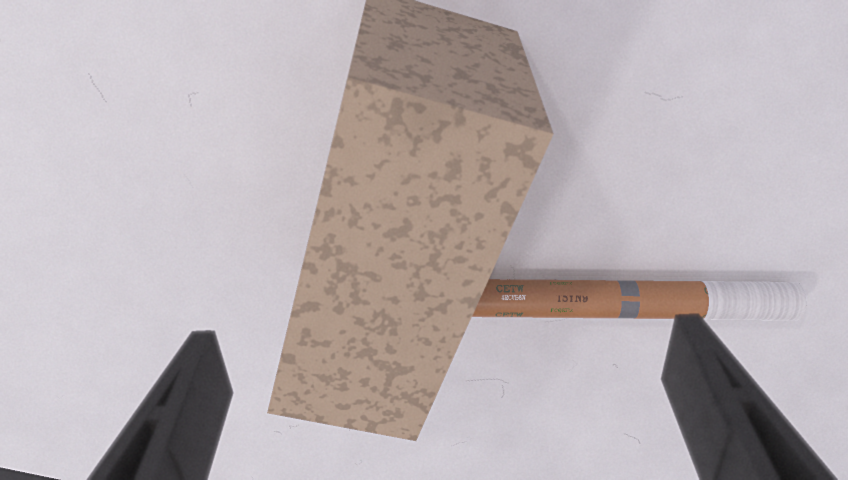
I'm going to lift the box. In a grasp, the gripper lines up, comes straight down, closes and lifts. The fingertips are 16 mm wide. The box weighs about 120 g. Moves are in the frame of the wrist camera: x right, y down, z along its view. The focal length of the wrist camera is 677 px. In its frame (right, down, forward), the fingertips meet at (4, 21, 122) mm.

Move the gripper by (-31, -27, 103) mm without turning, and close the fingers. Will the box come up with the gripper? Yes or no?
No
